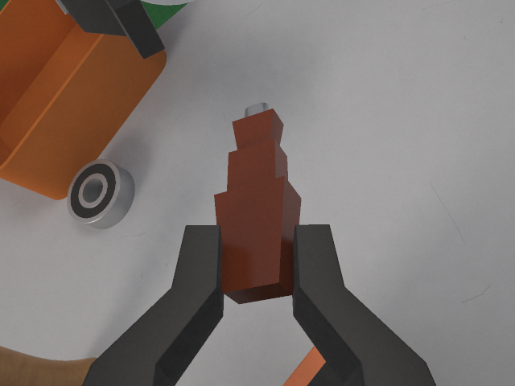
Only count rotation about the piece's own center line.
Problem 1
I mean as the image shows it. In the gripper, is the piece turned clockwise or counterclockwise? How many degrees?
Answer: 25 degrees counterclockwise

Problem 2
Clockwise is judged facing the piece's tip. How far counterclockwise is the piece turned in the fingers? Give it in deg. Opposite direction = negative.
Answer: -25

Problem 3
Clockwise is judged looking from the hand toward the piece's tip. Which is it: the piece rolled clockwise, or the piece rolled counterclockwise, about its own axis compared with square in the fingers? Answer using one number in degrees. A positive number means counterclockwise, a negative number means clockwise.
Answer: +25
